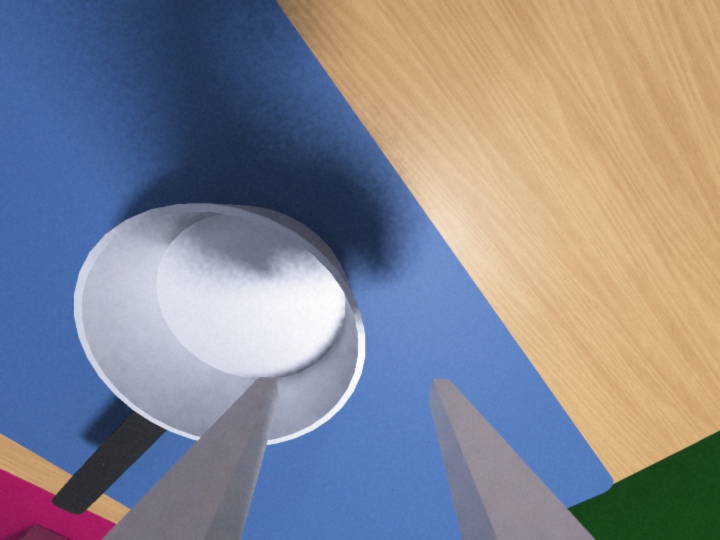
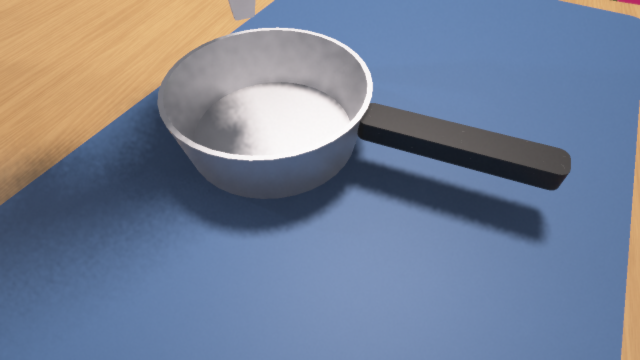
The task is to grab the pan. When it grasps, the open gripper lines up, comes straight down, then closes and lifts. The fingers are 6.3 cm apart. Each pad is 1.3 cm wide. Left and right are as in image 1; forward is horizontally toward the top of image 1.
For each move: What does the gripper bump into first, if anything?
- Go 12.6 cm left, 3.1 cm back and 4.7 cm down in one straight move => The pan
